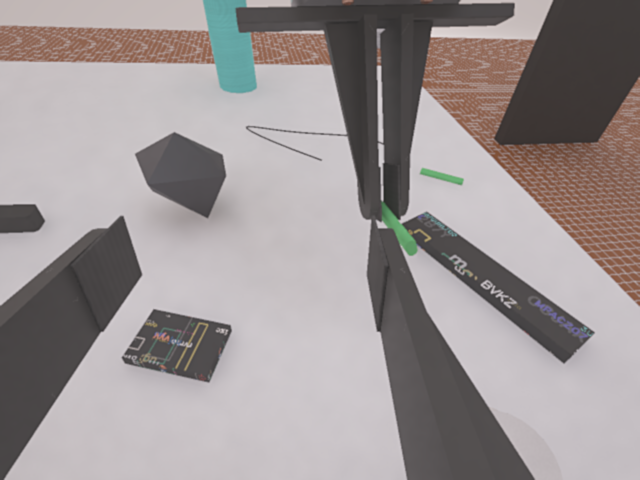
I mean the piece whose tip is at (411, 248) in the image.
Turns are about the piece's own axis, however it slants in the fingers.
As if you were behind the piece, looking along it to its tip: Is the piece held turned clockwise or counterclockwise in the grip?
Clockwise
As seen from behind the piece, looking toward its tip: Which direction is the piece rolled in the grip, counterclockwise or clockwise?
Clockwise
